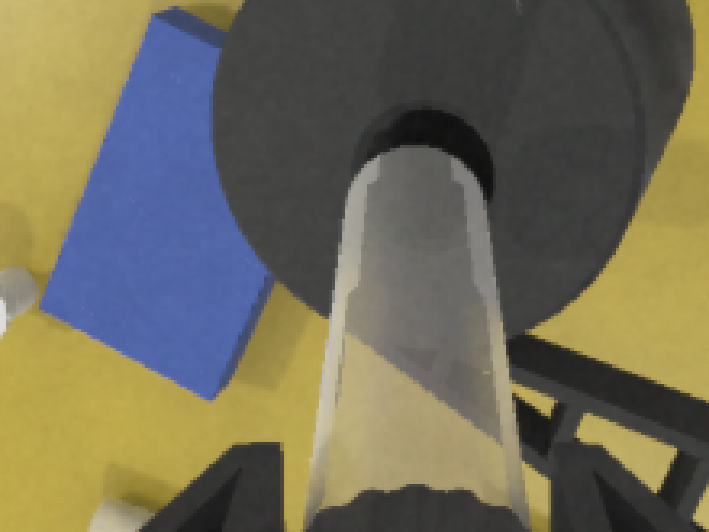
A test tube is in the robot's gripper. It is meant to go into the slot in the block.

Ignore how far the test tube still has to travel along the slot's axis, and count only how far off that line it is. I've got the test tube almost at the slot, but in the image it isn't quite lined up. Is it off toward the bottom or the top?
bottom
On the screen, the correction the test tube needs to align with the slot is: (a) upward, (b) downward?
(a) upward
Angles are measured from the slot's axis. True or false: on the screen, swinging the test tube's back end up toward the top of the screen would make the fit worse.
False
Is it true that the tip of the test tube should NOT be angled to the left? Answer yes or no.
yes
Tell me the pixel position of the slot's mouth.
(426,177)
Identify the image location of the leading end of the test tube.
(415,210)
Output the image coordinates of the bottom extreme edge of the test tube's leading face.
(415,268)
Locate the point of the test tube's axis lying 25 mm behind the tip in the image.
(415,280)
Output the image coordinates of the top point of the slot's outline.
(426,110)
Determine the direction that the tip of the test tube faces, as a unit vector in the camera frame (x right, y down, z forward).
[0.01, -0.30, 0.95]
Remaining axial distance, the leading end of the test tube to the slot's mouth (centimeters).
1.05 cm
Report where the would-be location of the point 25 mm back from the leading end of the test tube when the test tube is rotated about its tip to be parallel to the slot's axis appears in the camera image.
(361,260)
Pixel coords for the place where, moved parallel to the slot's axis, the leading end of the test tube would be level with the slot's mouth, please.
(434,192)
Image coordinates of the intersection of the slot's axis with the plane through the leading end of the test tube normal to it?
(406,194)
